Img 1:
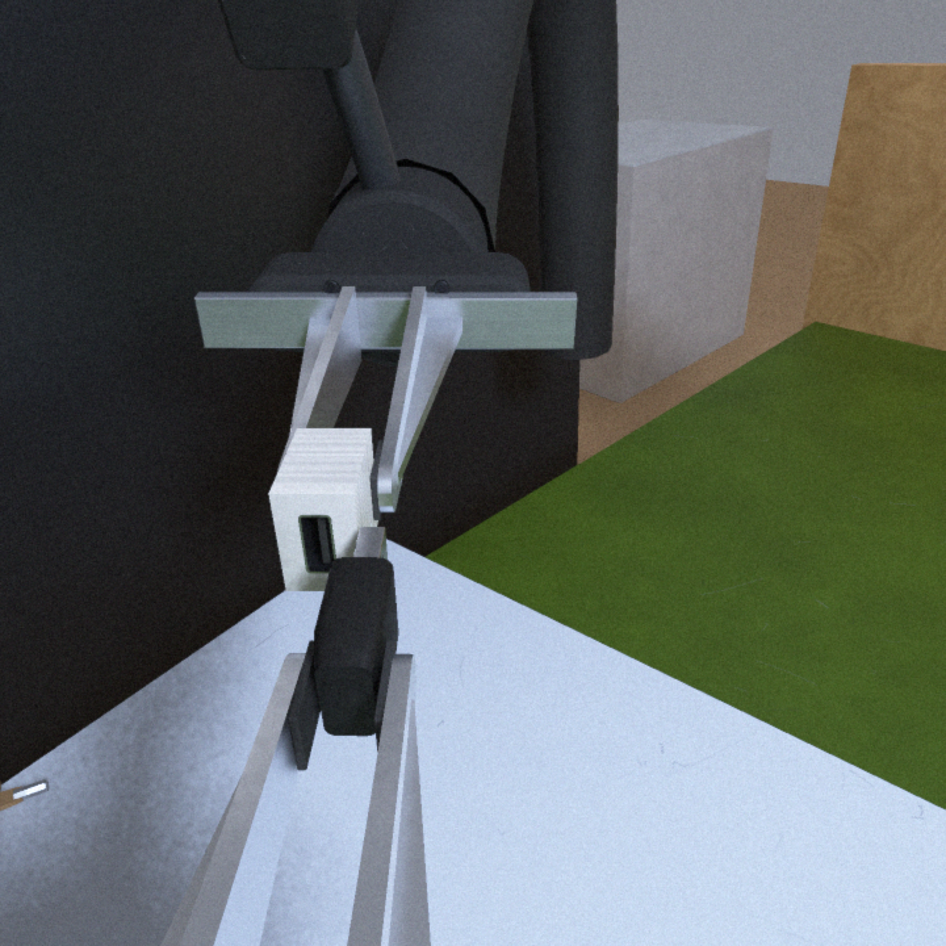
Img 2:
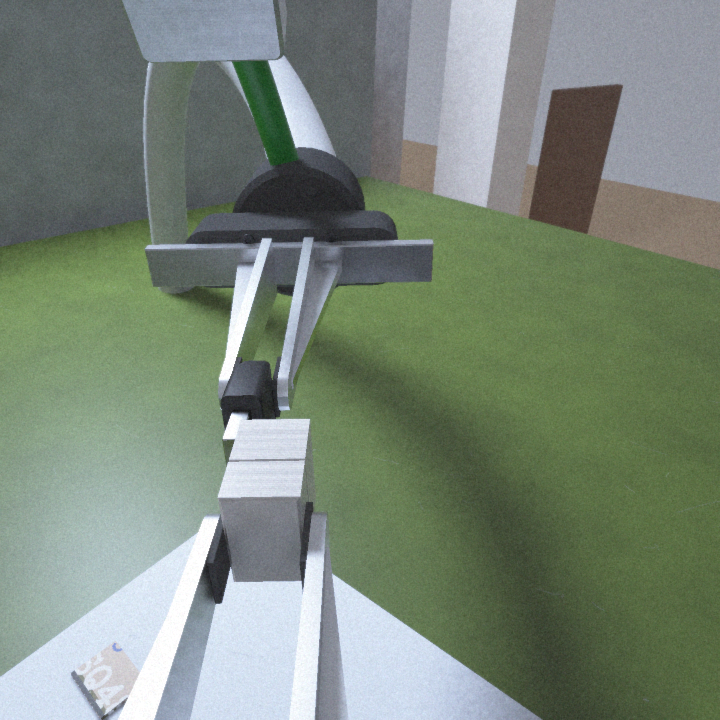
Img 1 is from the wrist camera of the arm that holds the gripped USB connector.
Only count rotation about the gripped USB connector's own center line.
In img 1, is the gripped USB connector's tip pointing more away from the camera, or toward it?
away
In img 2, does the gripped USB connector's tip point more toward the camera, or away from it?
toward
